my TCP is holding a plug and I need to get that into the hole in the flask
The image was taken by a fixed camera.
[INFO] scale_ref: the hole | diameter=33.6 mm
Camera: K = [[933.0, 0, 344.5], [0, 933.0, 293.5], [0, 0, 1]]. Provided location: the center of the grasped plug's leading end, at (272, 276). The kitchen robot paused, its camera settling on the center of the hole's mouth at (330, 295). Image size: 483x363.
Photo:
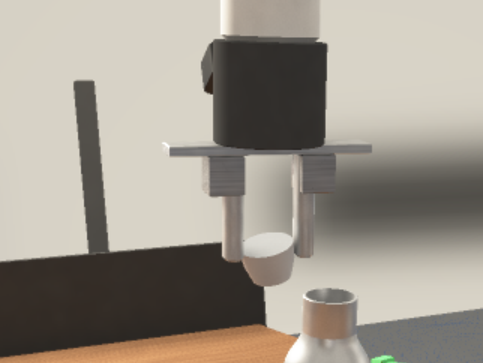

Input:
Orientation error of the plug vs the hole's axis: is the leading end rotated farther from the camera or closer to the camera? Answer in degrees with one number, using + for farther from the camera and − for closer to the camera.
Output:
12.4

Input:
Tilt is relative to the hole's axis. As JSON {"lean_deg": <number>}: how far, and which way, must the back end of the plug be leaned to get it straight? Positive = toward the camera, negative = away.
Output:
{"lean_deg": -12.4}

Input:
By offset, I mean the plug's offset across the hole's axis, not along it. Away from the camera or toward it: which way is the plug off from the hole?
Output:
toward

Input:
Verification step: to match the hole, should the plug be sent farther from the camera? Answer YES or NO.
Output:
YES

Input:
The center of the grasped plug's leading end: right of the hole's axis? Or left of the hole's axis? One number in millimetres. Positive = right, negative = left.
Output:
-39.0

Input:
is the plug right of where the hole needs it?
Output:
no

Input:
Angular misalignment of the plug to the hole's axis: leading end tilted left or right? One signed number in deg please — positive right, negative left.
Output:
10.7

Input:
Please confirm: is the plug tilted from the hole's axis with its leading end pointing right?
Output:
yes
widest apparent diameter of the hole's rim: 50 px
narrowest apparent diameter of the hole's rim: 15 px
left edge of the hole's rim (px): (305, 294)
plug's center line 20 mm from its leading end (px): (267, 249)
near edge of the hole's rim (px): (331, 303)
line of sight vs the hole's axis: 72.8°
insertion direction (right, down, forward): [-0.05, 0.95, 0.29]
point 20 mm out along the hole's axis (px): (331, 266)
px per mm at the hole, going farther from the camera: 0.4
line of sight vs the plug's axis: 62.3°
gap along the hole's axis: 15.2 mm
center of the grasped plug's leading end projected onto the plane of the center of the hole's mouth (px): (271, 298)
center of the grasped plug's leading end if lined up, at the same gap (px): (331, 273)
